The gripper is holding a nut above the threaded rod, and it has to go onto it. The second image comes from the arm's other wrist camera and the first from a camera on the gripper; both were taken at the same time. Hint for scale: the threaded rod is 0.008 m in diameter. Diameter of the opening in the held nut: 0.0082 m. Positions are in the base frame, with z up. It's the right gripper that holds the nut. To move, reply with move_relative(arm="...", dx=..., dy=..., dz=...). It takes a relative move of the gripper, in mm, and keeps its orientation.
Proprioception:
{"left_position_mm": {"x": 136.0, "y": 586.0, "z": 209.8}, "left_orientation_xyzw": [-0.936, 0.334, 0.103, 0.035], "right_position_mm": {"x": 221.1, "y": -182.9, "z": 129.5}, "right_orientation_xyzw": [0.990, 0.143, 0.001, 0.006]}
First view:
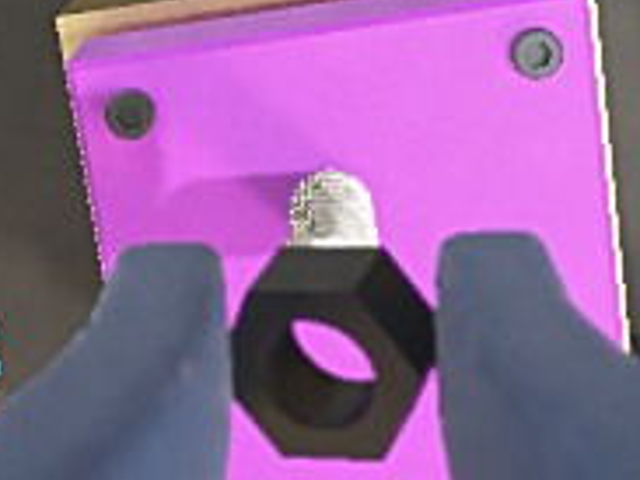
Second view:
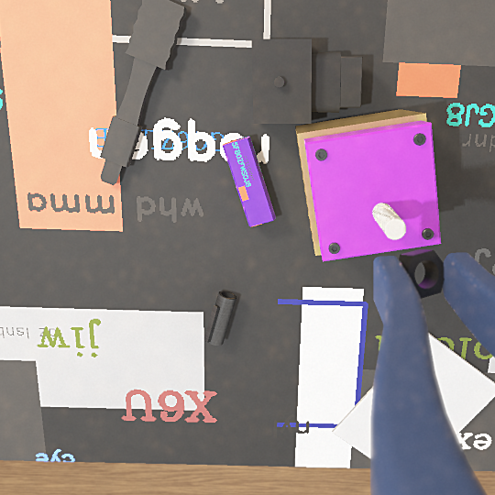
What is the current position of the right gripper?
{"x": 221.1, "y": -182.9, "z": 129.5}
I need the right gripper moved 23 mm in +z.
move_relative(arm="right", dx=0.0, dy=0.0, dz=23.0)
